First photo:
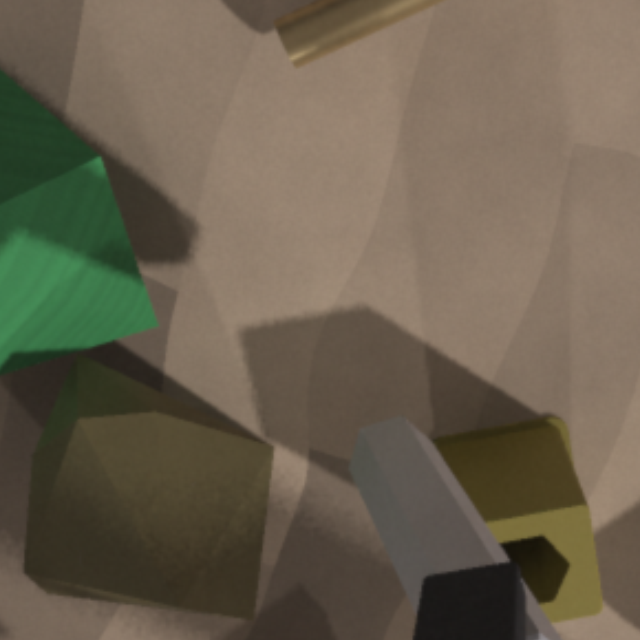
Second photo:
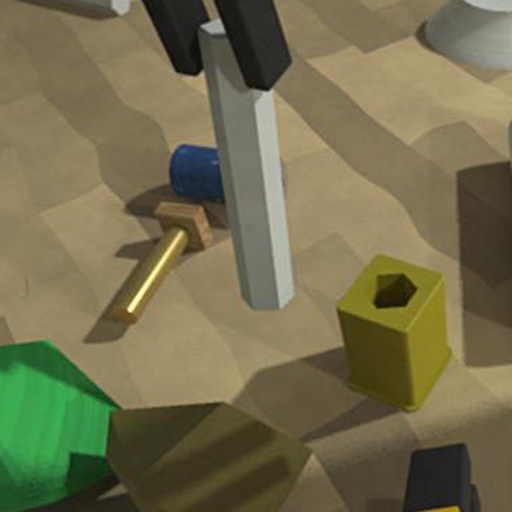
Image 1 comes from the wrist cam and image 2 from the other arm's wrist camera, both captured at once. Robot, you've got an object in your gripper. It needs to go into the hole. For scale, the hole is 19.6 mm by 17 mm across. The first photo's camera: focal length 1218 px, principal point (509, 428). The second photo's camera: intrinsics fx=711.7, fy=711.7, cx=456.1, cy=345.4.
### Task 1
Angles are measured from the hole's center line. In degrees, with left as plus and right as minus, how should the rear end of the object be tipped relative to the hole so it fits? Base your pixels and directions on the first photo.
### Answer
+11.0°

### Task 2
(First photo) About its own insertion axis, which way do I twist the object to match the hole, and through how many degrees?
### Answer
Clockwise, through 3.3 degrees.

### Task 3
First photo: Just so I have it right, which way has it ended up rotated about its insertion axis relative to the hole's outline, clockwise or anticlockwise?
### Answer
Anticlockwise

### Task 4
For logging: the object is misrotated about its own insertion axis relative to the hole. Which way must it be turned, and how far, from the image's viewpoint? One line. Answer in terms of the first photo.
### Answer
clockwise 3.3 degrees

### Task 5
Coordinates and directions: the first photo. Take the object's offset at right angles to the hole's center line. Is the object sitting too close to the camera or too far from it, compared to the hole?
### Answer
Too close

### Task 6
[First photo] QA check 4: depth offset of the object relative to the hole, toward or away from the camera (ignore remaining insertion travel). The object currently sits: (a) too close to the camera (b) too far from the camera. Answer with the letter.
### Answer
a

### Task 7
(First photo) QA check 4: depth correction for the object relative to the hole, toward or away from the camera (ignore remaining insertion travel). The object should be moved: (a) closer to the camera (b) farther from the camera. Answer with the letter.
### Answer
b

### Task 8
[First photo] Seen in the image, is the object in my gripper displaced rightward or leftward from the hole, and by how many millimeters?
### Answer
Leftward, 24.8 mm
